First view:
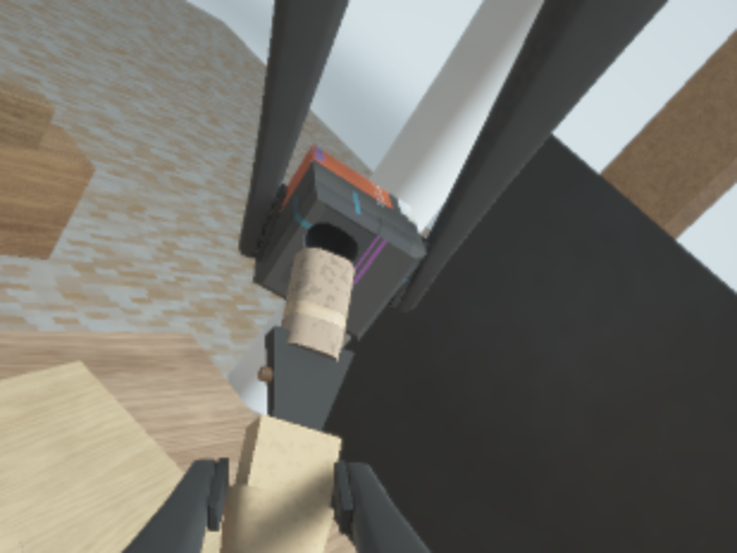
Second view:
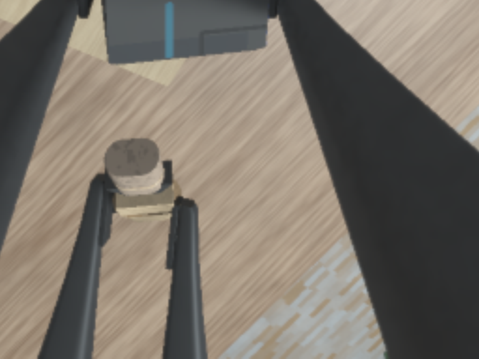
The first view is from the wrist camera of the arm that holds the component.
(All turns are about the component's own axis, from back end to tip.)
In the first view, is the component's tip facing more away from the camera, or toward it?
Away
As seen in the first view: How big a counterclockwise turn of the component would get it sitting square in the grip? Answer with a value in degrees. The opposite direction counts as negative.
21.0
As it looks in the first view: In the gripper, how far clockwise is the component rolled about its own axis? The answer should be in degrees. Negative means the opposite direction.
21.0
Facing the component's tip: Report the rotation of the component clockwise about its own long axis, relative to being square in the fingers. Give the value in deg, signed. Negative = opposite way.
-21.0
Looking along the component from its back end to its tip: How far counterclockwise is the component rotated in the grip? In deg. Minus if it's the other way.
-21.0
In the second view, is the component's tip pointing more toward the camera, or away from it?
Toward
